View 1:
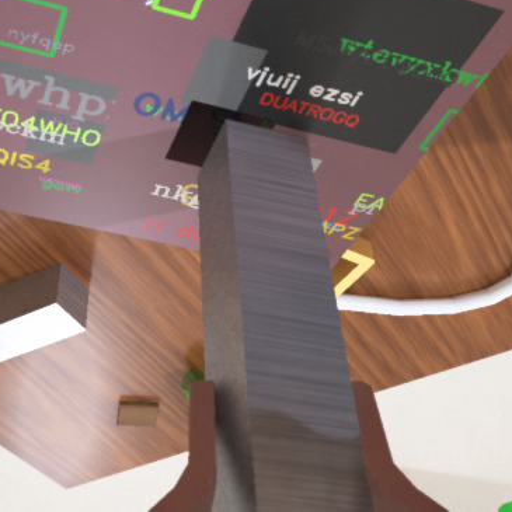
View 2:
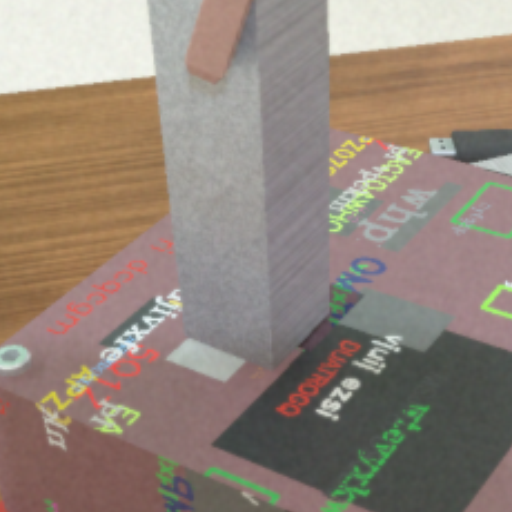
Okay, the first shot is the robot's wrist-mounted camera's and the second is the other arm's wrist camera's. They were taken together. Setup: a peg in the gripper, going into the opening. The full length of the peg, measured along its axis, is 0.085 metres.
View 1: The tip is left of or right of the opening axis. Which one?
right
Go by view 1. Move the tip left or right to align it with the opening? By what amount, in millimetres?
left, 6 mm
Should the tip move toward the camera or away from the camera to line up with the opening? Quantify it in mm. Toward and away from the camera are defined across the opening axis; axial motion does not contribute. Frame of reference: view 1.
toward, 5 mm
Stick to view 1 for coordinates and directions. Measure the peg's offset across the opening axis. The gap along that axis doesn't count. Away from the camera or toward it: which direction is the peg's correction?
Toward the camera.
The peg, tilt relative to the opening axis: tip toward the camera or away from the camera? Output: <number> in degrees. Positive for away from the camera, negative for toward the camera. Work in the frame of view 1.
1
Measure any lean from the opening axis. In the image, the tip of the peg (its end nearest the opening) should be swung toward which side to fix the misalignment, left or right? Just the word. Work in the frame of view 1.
right
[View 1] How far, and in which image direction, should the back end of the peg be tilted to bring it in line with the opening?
2° to the left
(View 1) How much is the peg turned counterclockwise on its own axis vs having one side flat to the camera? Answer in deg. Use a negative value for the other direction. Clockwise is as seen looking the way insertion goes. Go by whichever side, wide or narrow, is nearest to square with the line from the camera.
-26
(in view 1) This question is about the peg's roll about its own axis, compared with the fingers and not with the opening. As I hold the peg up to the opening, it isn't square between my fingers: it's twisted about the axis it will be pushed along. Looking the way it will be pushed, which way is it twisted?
Clockwise
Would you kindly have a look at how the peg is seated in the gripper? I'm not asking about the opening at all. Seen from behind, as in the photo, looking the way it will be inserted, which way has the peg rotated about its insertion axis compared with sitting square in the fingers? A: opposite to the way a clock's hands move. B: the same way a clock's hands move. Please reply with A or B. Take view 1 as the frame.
B
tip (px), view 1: (251, 157)
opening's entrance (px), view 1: (219, 140)
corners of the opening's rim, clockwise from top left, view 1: (192, 100), (277, 121), (244, 177), (164, 158)
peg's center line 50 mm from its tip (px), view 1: (274, 376)
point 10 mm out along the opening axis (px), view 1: (220, 177)
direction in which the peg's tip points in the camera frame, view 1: [-0.02, -0.69, 0.72]
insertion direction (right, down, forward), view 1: [0.01, -0.71, 0.70]
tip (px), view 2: (257, 324)
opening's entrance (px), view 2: (293, 307)
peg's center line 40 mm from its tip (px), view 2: (245, 109)
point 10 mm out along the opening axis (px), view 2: (290, 258)
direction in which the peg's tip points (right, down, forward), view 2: [0.03, 0.71, 0.70]
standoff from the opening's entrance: 1 mm
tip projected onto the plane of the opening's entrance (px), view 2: (258, 327)
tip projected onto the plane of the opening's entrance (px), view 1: (250, 155)
